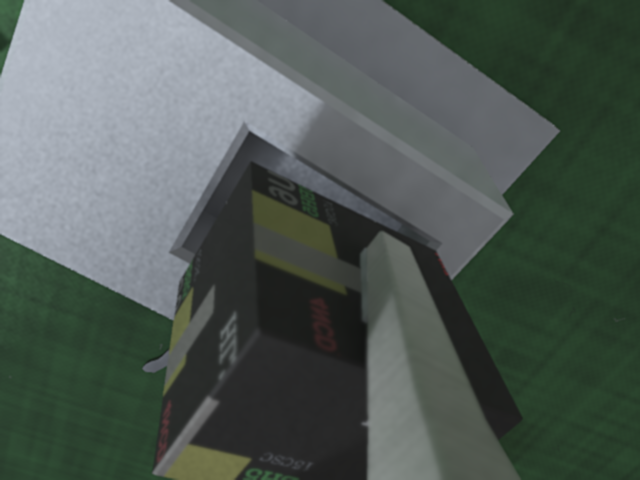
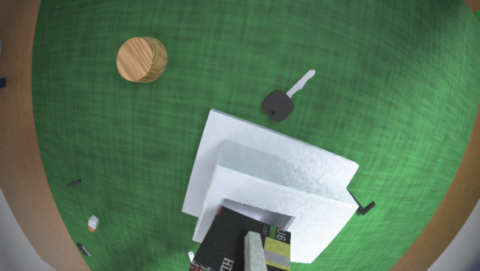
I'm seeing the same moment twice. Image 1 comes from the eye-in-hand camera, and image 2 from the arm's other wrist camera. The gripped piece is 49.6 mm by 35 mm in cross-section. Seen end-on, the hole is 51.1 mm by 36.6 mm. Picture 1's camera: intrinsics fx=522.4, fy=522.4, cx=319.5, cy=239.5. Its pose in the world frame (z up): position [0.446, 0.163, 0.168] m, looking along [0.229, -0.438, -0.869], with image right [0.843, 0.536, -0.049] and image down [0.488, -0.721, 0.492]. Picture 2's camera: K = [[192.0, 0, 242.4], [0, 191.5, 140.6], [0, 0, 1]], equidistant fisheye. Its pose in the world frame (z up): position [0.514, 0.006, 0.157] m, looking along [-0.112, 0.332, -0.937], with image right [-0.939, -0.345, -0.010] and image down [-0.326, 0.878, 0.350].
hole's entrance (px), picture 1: [302, 248]
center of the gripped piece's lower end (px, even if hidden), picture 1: [309, 264]
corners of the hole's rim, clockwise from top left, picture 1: [247, 133], [431, 245], [347, 340], [178, 250]
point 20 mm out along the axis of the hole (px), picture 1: [295, 295]
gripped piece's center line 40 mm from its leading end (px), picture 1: [335, 406]
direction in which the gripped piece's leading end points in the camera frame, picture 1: [-0.13, -0.58, 0.81]
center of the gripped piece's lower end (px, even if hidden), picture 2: [247, 235]
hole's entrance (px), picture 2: [250, 227]
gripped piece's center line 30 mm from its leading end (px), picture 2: [238, 268]
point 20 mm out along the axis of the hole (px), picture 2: [250, 248]
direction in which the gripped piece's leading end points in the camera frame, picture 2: [0.20, -0.28, 0.94]
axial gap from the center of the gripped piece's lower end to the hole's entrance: 7.6 mm
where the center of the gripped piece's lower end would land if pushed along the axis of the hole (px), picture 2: [247, 228]
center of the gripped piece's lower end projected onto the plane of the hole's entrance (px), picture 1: [311, 248]

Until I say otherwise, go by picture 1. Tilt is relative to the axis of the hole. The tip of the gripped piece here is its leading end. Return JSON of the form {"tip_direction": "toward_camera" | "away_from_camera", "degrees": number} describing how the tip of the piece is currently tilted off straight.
{"tip_direction": "toward_camera", "degrees": 5}

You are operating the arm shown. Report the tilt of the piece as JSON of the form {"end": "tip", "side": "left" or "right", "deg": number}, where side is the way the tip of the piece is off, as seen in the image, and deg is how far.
{"end": "tip", "side": "left", "deg": 11}

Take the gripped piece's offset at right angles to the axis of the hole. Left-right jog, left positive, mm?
2.2 mm

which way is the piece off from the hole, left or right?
right

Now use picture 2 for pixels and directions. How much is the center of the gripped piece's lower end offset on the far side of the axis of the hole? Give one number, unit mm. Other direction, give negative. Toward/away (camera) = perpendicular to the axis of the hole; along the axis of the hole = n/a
0.4

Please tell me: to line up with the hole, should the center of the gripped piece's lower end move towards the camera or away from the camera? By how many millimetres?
towards, 0.4 mm
